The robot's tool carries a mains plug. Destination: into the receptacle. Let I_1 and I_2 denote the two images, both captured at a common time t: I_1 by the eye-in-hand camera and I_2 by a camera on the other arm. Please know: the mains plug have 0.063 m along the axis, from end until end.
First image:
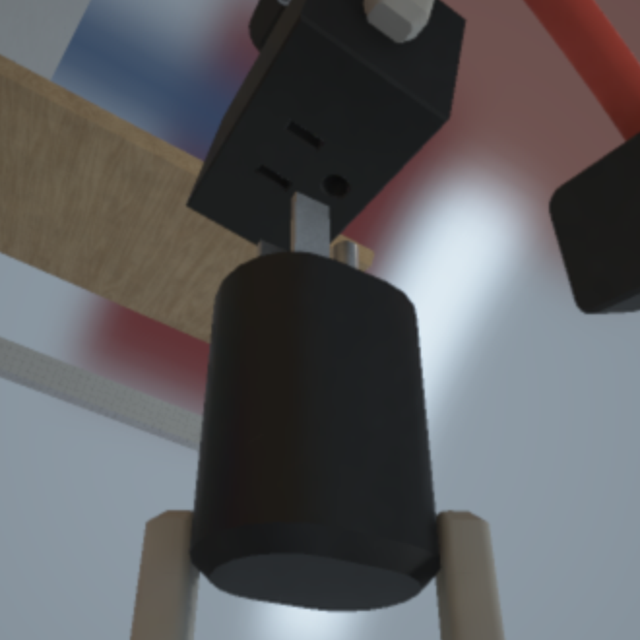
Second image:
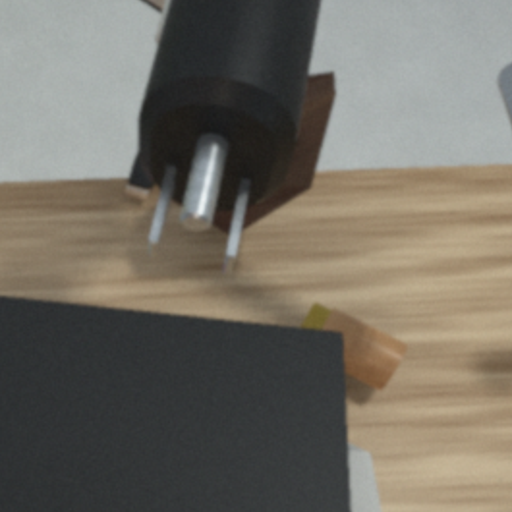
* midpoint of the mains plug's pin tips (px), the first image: (317, 236)
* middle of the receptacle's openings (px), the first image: (310, 171)
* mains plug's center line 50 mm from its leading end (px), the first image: (317, 495)
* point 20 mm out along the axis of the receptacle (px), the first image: (288, 244)
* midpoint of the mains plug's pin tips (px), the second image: (192, 243)
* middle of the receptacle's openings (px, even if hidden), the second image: (139, 359)
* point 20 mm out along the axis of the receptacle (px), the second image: (152, 253)
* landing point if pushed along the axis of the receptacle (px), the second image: (181, 354)
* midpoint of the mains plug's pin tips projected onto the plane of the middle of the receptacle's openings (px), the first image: (338, 159)
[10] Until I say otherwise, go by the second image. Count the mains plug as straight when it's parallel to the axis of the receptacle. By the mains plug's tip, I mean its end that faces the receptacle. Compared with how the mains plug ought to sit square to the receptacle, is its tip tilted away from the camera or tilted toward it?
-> Away from the camera
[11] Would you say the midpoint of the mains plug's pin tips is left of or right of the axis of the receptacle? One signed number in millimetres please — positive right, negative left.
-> 6
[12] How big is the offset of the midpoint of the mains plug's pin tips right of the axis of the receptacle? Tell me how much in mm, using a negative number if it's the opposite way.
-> 6
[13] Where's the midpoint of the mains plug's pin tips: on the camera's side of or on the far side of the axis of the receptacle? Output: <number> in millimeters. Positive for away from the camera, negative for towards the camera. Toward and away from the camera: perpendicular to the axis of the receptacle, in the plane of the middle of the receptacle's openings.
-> -3
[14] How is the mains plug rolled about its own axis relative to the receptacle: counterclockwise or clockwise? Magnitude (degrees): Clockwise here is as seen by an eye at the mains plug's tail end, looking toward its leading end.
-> 0°
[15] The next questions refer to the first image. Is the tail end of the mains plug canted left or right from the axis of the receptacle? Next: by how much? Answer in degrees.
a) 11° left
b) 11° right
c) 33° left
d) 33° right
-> b
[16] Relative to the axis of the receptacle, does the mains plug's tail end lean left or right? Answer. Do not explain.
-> right
